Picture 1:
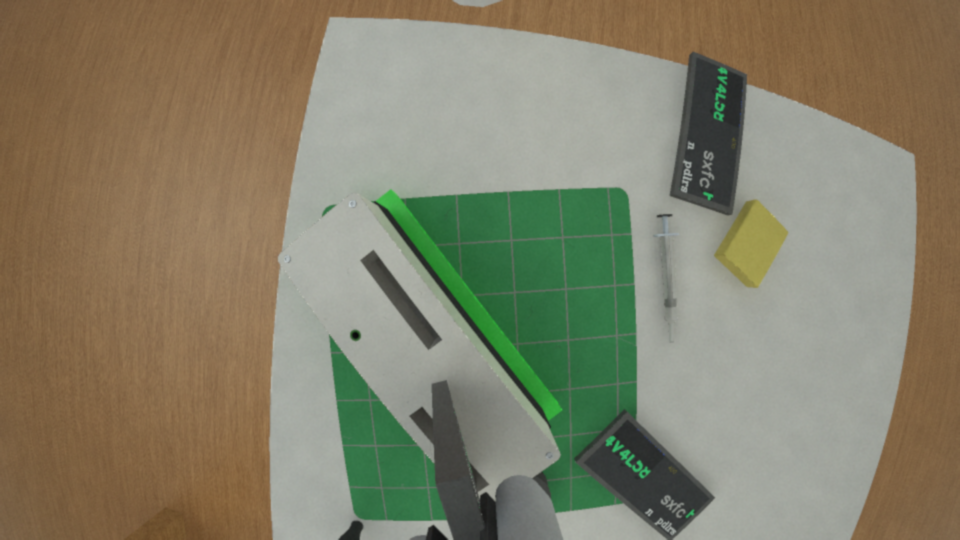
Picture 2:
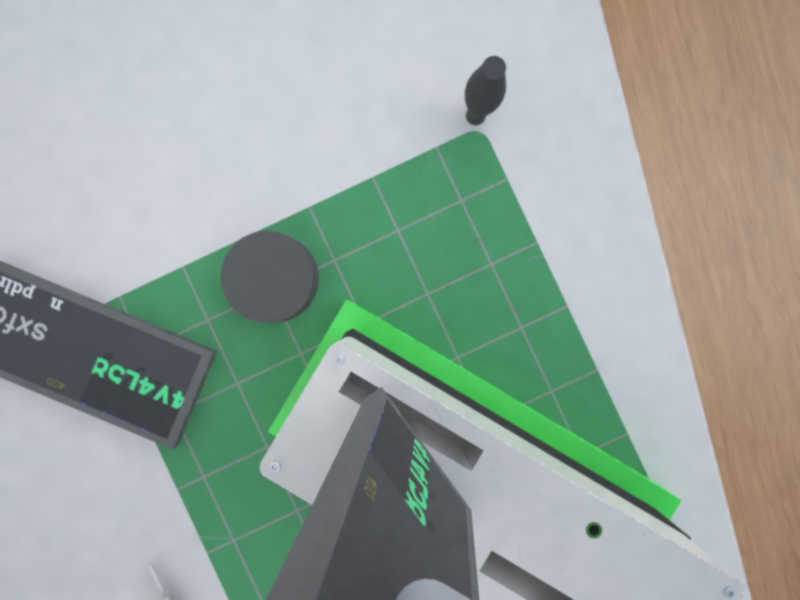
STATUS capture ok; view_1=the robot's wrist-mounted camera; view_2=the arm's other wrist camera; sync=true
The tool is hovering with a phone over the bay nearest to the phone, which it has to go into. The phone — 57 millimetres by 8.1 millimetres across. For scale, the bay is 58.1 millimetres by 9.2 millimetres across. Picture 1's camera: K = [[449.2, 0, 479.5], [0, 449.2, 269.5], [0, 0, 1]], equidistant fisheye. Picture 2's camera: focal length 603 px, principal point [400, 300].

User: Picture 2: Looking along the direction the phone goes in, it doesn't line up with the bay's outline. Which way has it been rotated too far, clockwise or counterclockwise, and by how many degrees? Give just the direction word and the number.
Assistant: clockwise 24

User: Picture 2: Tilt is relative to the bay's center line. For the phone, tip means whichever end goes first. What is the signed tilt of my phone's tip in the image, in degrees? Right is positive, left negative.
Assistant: 4°

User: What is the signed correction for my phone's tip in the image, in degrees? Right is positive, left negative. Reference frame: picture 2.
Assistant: -4°

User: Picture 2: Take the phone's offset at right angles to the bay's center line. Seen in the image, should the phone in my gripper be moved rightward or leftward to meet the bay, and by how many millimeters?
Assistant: Leftward, 2.6 mm

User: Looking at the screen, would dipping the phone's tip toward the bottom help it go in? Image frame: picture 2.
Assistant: Yes

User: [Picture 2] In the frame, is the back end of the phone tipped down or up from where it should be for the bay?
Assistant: down

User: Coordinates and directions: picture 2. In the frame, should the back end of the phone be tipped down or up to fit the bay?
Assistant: up

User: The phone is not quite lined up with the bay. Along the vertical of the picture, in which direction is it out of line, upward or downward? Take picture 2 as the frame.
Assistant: Downward

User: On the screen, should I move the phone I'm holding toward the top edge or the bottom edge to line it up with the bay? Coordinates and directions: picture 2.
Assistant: top

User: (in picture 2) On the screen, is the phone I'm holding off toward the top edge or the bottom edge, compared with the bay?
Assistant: bottom
